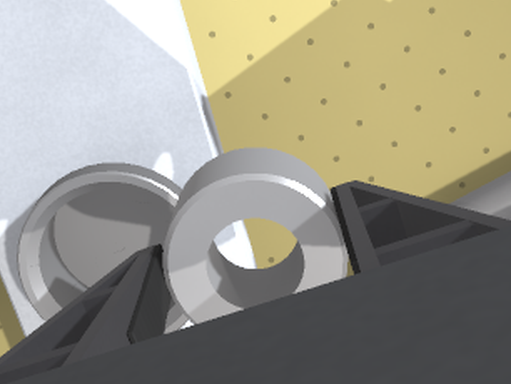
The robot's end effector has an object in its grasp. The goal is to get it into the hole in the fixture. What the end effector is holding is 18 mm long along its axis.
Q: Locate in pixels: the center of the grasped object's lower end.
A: [255, 228]
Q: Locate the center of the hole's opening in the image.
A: [114, 265]
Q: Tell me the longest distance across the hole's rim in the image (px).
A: 154 px
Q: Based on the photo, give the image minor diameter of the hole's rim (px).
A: 140 px
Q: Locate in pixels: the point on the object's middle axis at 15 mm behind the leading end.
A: [255, 258]
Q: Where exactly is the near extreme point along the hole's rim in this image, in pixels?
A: [121, 192]
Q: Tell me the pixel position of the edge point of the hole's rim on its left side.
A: [37, 255]
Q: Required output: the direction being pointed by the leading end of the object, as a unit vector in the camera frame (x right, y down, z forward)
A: [0.00, -0.33, 0.94]
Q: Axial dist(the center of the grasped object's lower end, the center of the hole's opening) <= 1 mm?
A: No
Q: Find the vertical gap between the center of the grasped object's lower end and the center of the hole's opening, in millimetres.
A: 14.9 mm
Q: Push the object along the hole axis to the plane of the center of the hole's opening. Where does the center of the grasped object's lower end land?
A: [252, 202]
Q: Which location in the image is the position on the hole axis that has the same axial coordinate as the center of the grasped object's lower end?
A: [104, 295]
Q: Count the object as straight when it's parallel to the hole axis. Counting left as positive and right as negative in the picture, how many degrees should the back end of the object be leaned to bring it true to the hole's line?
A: -2°
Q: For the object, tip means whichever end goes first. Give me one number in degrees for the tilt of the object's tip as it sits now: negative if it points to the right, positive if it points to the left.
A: -2°
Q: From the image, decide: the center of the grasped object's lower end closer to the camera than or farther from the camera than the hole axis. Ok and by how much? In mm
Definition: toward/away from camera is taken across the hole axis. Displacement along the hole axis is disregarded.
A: Closer, 16.2 mm
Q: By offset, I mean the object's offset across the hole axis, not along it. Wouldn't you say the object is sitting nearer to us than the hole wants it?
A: Yes
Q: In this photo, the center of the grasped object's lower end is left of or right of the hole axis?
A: Right
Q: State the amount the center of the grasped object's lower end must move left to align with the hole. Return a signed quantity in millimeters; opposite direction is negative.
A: 24.9
